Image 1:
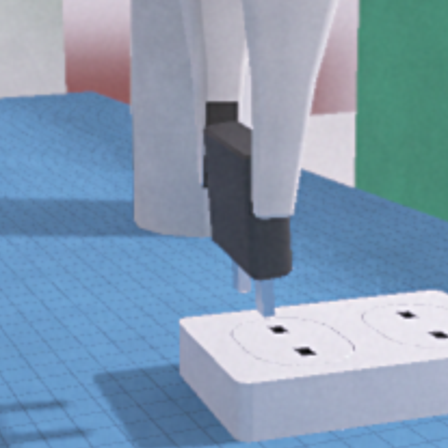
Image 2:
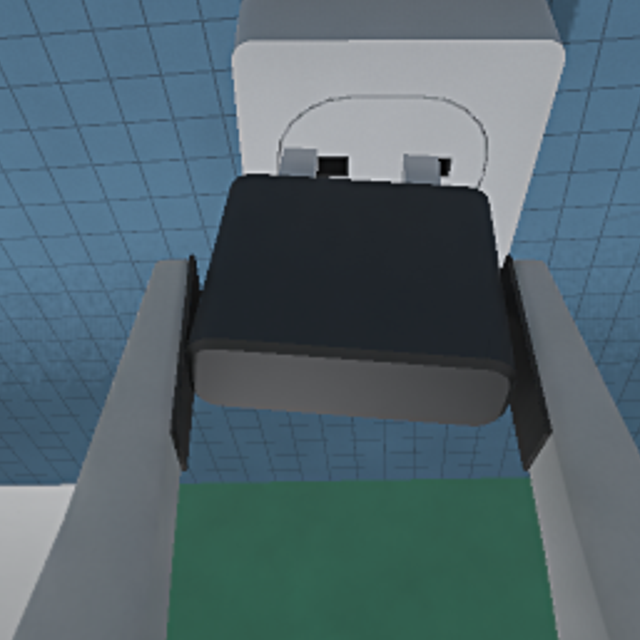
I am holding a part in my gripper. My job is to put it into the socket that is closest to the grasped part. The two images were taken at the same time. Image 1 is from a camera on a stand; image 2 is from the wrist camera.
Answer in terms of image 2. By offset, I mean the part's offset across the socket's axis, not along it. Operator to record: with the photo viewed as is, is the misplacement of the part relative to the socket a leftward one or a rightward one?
Leftward
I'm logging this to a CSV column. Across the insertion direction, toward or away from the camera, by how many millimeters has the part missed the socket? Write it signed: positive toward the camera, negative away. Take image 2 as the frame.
16.1
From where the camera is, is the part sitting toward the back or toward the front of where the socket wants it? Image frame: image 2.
front
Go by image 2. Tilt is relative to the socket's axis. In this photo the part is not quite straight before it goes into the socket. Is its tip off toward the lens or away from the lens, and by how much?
Away from the lens, 6°
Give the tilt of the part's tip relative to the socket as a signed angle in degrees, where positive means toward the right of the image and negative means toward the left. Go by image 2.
+3°
